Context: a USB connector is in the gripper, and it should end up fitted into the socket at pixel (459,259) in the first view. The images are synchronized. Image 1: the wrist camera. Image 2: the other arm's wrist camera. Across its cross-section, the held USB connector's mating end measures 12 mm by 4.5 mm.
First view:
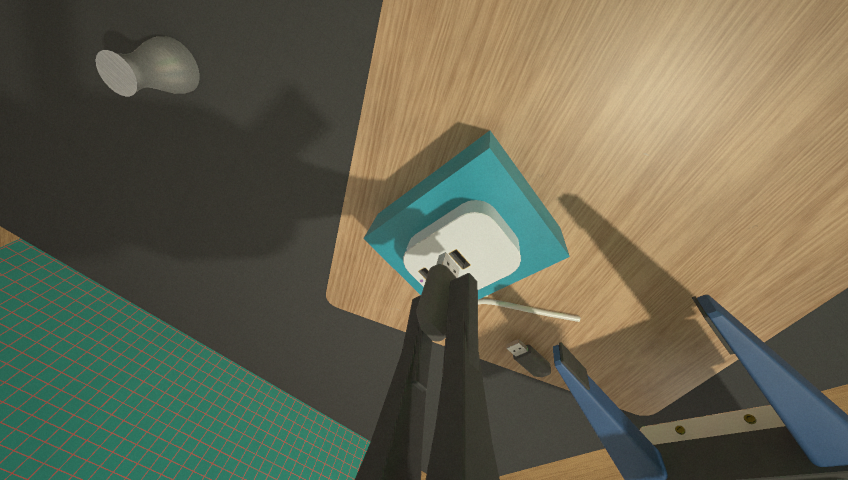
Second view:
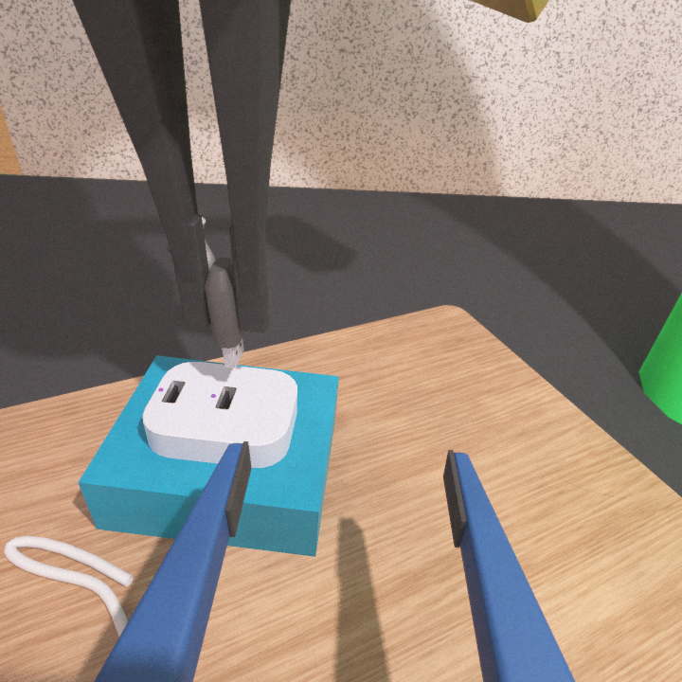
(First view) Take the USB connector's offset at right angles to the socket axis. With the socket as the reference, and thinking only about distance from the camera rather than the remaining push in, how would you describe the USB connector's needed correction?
Further from the camera
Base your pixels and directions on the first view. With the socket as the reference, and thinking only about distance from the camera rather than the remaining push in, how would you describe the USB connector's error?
Closer to the camera than the target
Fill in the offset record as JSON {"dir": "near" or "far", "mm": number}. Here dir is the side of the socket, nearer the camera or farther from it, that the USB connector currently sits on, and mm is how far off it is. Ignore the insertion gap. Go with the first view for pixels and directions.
{"dir": "near", "mm": 7.9}
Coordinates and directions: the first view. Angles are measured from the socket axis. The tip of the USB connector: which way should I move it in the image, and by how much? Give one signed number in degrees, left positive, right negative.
2°
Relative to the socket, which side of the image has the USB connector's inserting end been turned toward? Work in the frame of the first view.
Right
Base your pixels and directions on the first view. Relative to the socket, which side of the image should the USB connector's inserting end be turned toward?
Left
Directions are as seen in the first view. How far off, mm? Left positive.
5.0 mm
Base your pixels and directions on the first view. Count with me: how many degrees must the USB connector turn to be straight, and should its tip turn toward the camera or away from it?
2 degrees, away from the camera.
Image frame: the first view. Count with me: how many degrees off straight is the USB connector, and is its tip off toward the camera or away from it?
2 degrees, toward the camera.
